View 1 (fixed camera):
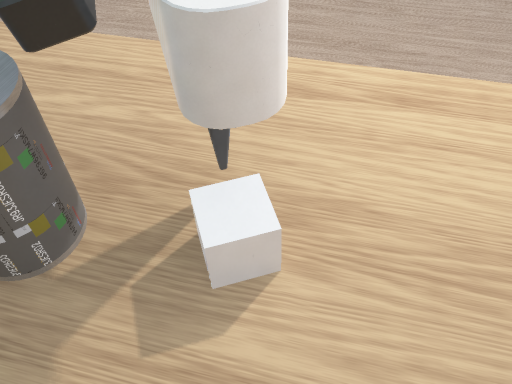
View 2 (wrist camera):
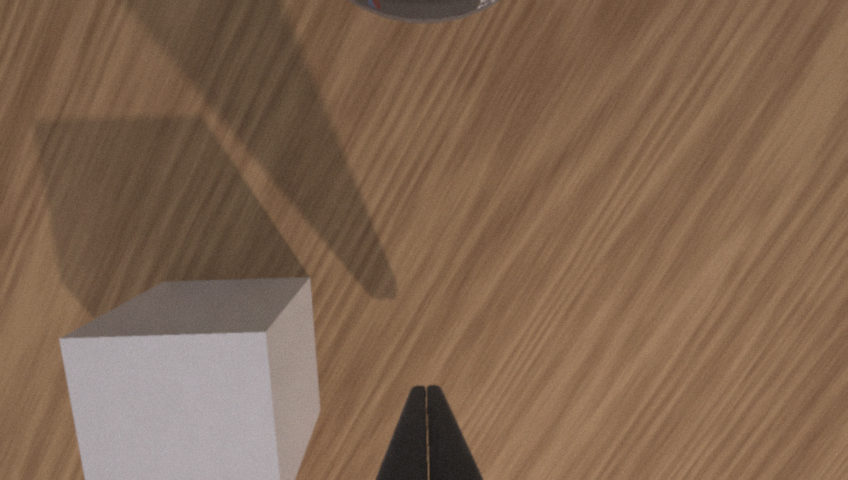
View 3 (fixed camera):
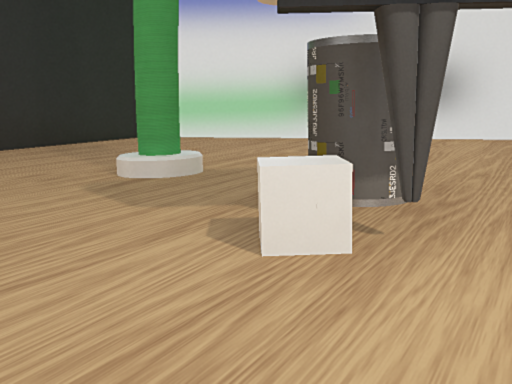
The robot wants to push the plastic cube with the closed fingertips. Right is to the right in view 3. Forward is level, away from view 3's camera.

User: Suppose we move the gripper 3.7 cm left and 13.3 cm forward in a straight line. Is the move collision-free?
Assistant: No.
